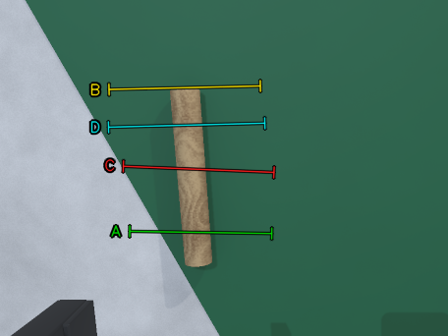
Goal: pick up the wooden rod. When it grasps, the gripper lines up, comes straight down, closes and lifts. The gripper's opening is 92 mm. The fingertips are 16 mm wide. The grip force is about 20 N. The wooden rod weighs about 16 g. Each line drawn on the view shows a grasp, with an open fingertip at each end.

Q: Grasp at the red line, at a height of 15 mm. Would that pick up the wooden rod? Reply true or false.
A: false
